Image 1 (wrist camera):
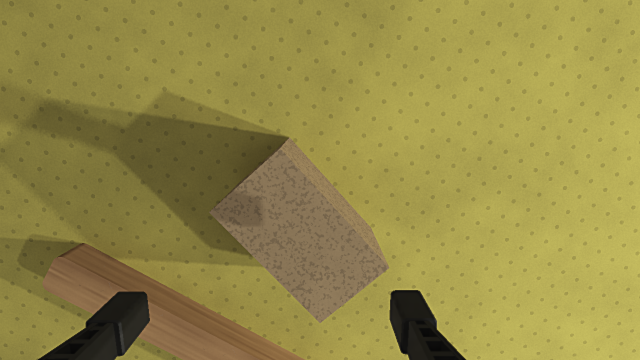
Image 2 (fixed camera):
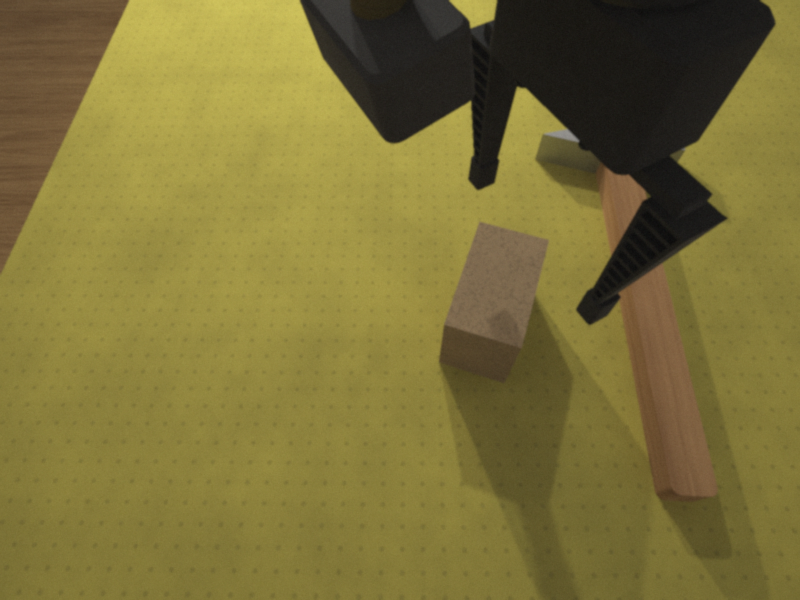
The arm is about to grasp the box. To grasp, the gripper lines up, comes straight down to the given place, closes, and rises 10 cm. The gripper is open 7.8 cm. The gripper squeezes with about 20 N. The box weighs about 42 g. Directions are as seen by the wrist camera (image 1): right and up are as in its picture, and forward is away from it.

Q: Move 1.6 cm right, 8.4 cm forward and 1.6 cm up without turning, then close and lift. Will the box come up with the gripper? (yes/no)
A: yes
